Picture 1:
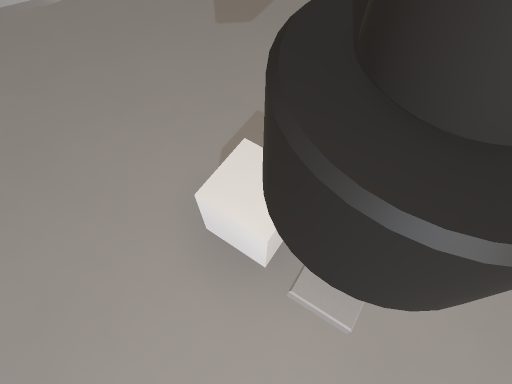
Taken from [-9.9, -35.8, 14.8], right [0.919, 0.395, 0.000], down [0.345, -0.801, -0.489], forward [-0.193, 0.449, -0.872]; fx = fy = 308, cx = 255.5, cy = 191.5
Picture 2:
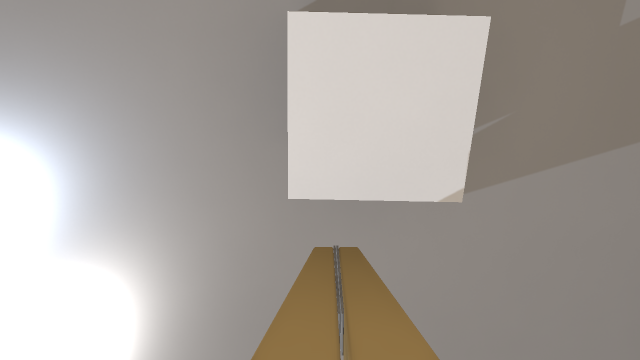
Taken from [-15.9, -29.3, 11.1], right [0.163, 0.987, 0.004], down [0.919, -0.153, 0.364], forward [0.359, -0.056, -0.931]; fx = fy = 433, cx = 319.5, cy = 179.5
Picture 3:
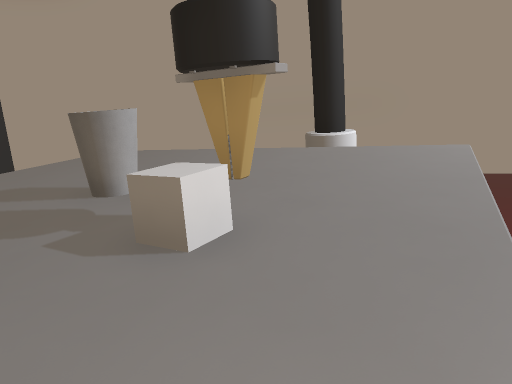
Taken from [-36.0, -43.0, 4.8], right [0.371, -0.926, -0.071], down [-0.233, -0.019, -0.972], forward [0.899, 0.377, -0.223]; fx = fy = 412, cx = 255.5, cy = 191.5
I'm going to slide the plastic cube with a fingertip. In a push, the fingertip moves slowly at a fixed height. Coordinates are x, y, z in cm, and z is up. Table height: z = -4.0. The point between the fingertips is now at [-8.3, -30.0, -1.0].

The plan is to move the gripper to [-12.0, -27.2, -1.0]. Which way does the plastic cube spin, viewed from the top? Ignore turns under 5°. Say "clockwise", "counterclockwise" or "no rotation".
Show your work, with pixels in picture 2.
The push goes from [335, 263] to [408, 142].
In picture 2, it goes mostly up.
The center of mass is at [371, 97]. Projected to the push's height, it's at [373, 101].
The push's line passes right of the center of mass.
Pushing up, right of the center of mass, turns it counterclockwise.
Answer: counterclockwise
